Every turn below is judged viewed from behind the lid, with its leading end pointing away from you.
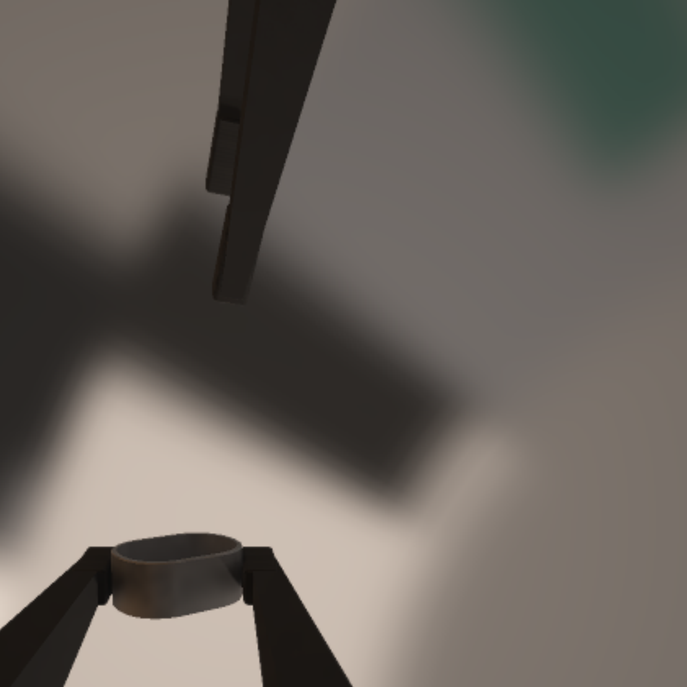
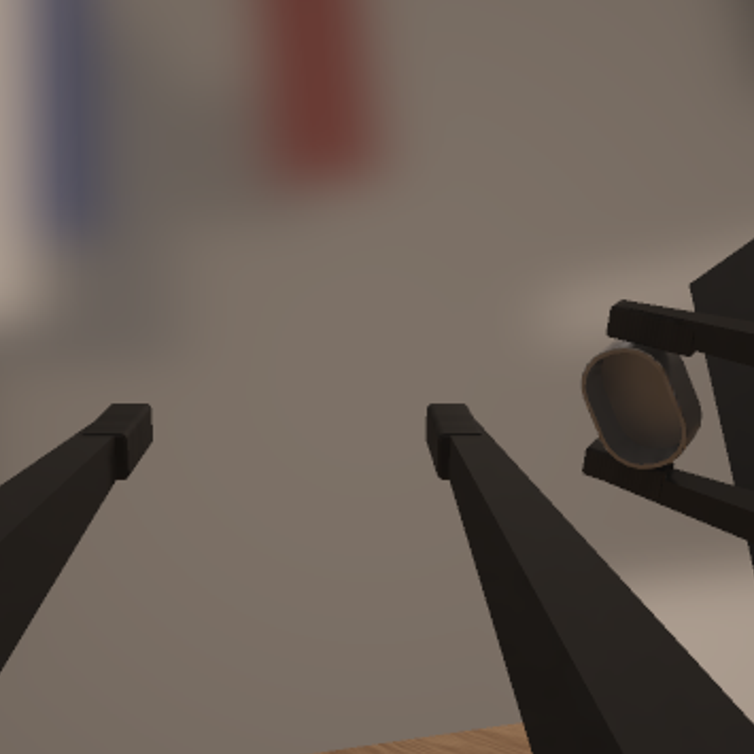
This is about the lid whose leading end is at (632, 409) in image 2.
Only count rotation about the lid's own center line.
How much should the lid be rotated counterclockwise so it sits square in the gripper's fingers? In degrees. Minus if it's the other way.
32
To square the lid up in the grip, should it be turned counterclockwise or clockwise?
Counterclockwise
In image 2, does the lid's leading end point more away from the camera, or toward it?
Toward
